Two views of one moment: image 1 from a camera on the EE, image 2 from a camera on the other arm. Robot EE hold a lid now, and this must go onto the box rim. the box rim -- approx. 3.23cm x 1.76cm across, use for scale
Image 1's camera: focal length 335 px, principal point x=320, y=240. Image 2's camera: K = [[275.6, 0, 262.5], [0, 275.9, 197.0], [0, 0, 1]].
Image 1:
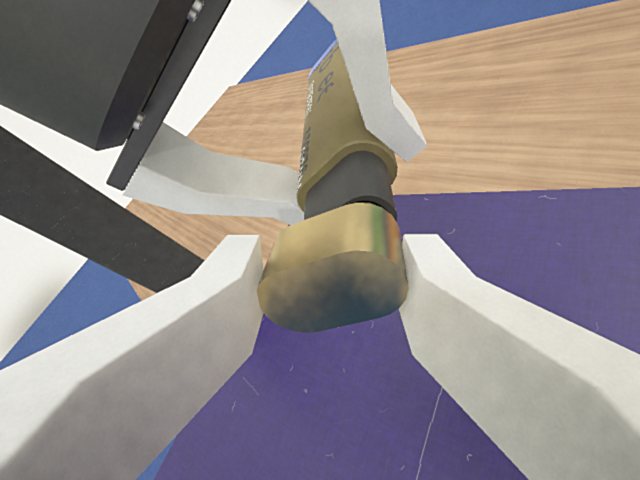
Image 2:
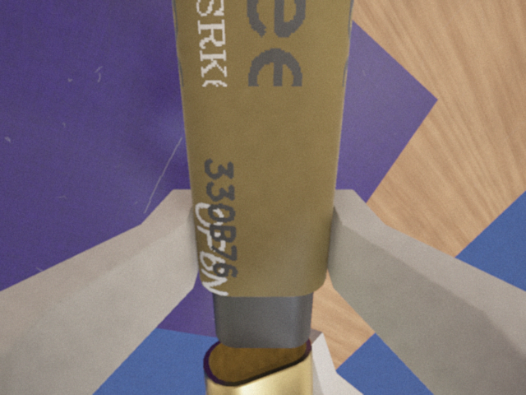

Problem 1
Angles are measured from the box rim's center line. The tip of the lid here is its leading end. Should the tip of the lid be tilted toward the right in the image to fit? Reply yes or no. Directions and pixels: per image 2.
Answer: yes
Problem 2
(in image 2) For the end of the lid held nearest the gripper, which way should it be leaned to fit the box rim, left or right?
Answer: left
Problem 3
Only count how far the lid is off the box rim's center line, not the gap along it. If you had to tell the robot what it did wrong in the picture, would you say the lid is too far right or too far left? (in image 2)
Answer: I'd say it's too far left.
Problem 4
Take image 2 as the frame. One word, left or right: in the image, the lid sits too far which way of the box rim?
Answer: left
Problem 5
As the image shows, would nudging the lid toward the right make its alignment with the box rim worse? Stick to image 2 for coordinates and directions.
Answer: No
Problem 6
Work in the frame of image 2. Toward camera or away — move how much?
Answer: 3.9 mm away from the camera.
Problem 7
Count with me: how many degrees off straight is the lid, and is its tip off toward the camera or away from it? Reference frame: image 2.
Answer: 10 degrees, away from the camera.
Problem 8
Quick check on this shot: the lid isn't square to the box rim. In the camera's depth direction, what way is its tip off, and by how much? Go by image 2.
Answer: Away from the camera, 10°
